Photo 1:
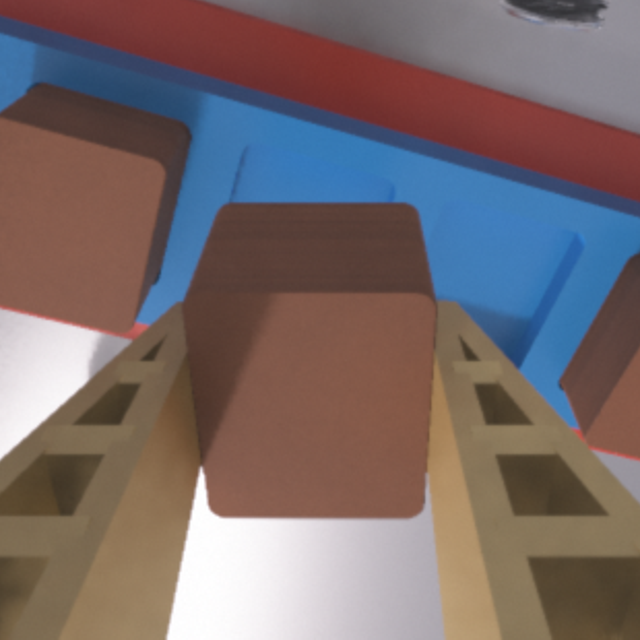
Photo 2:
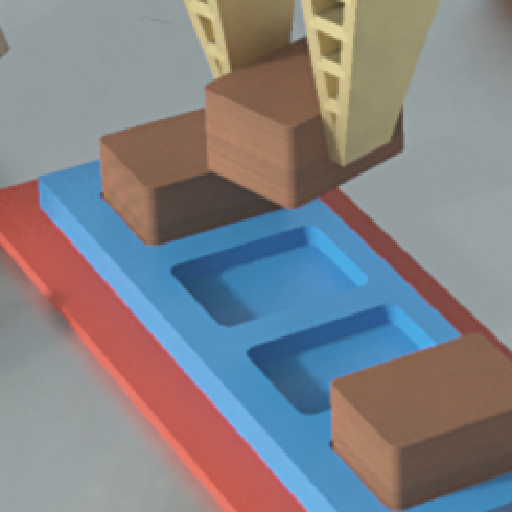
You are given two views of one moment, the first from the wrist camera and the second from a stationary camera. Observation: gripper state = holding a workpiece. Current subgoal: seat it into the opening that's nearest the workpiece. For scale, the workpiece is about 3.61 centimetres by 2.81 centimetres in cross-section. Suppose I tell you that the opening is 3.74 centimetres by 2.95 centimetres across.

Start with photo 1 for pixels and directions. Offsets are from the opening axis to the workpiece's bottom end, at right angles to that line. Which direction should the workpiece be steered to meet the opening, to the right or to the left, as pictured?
It should be steered to the left.
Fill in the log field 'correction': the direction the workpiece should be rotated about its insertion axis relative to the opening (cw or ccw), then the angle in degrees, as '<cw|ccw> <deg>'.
cw 17
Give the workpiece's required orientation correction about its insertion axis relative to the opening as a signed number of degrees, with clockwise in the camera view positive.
17°
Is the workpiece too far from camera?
No
